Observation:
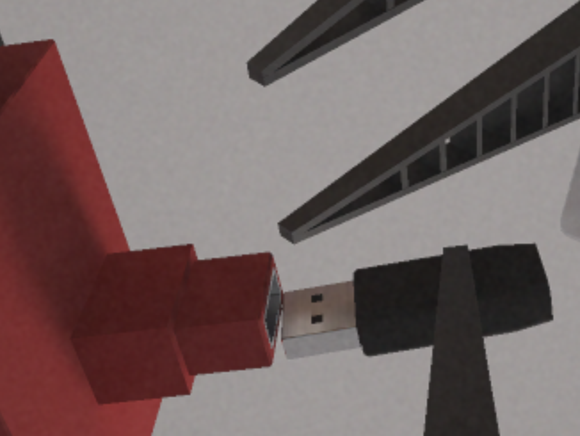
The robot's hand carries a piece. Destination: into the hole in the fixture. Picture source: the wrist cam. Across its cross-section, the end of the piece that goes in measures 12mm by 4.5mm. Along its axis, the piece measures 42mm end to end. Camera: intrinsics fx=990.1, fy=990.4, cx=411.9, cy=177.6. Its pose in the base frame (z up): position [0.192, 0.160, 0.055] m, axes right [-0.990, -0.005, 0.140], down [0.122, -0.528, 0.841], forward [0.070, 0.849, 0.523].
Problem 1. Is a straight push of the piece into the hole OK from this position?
No. Swing the piece's rear end 3.1° toward the bottom of the picture and 3.4° toward the viewer, pivoting on its leading end. Move the piece 3 mm toward the top of the picture and 4 mm toward the viewer. Then guide it straight in.
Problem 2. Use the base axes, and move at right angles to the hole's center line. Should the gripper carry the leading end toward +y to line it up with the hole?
No
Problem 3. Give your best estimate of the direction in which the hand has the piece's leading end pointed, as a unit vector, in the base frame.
[1.00, -0.08, 0.01]
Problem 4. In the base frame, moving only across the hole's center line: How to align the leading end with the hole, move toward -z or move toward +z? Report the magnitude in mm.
5 mm -z
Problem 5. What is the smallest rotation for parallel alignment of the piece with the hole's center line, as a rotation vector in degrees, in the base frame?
[0, 0, 5]
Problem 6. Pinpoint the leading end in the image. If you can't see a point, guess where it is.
(284, 325)
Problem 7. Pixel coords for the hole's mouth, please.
(272, 307)
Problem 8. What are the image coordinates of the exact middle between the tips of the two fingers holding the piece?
(461, 283)
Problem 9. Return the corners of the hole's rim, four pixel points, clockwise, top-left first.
(274, 271), (280, 294), (271, 345), (264, 321)
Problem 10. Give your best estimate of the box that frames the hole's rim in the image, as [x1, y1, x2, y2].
[264, 271, 280, 345]
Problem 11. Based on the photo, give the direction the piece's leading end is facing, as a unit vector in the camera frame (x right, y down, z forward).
[-0.99, 0.17, 0.00]
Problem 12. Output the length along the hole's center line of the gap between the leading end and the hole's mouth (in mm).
1
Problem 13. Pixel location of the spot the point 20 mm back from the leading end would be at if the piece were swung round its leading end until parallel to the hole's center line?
(408, 311)
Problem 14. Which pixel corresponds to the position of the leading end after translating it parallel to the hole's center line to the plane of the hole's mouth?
(280, 325)
